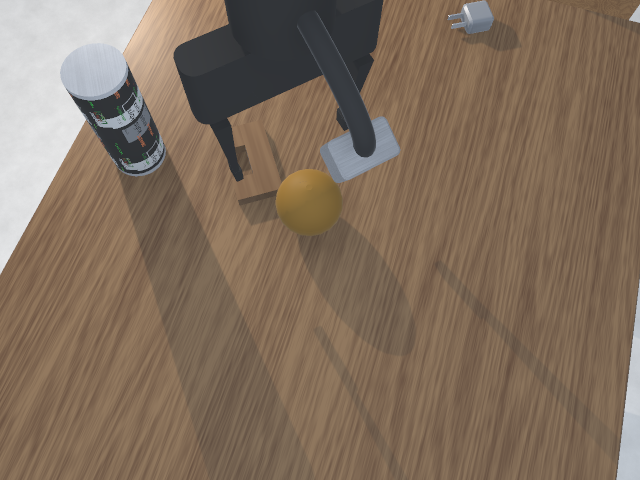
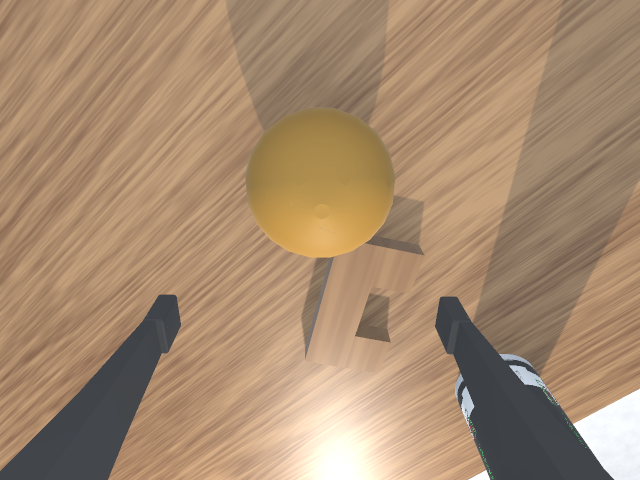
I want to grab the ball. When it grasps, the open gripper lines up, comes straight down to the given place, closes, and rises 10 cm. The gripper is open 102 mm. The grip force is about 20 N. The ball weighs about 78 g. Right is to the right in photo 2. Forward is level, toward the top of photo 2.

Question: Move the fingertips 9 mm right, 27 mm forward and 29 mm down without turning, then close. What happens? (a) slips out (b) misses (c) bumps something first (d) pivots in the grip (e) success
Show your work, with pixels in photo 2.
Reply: Open fingertips: (209, 218) and (446, 221)
Their height above the table: 36 mm
Way in: clear.
The fingers overlap it by 25 mm from their tips.
Width at the pads: 58 mm
Once gripped, the pads press on it about 20° from head-on.
Weight: about 78 g
Center of mass: (320, 184), 14 mm horizontally from the middle of where it's gripped
The pads can hold that.
Answer: e
